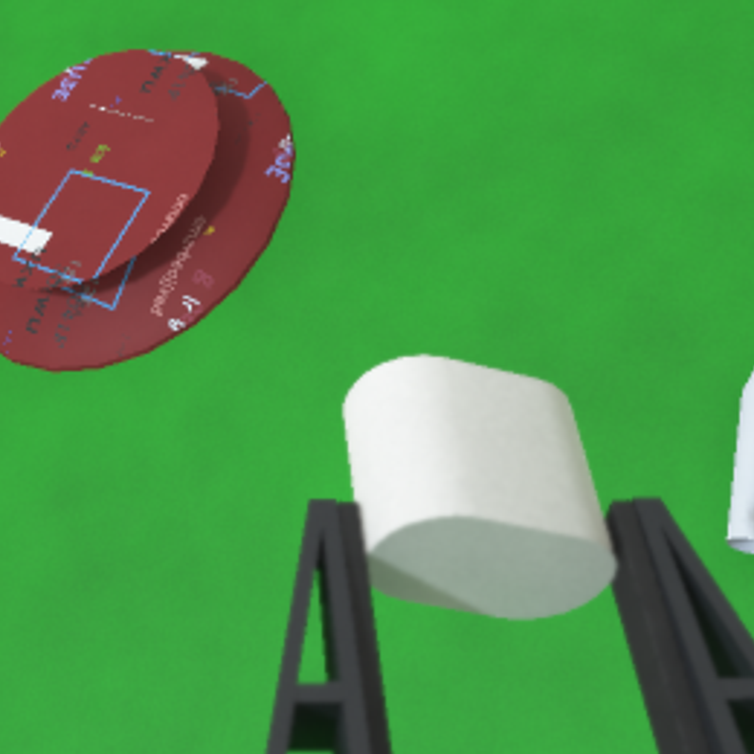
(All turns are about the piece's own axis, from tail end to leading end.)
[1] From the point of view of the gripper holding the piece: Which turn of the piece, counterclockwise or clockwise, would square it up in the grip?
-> counterclockwise

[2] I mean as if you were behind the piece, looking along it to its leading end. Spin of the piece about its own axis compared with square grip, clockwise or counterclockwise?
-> clockwise
